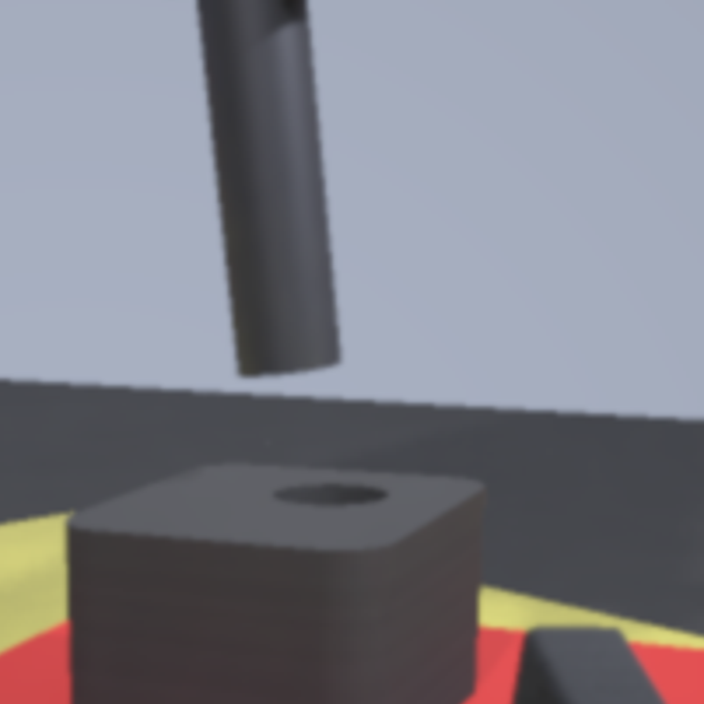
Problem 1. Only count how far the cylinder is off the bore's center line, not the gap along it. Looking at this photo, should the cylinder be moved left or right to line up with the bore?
It should be moved right.
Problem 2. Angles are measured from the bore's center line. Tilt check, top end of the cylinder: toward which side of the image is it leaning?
Left
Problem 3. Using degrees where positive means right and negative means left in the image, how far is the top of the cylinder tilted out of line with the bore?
-6.2°
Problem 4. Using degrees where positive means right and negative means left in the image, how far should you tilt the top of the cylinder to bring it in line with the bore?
6.2°
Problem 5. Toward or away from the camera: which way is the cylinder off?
Away from the camera
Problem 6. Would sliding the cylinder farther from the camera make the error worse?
Yes
